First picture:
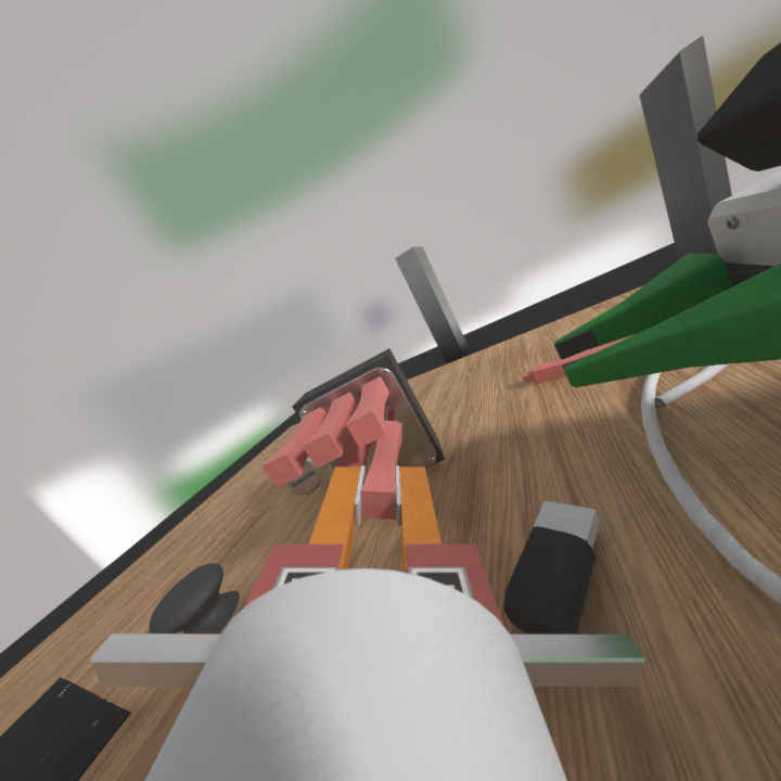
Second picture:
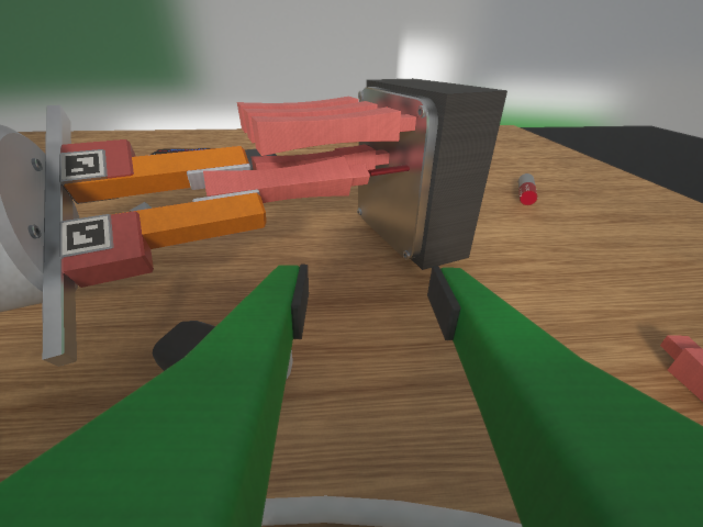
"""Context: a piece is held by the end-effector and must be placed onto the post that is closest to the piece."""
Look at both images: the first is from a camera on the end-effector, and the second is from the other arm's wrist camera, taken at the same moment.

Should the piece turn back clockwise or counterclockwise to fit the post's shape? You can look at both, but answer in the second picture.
counterclockwise
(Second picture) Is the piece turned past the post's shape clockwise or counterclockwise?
clockwise
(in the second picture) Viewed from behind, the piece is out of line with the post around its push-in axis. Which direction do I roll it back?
Counterclockwise
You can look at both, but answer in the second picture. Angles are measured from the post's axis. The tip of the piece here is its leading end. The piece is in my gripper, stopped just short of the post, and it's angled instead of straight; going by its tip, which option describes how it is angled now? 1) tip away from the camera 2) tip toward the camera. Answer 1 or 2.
2
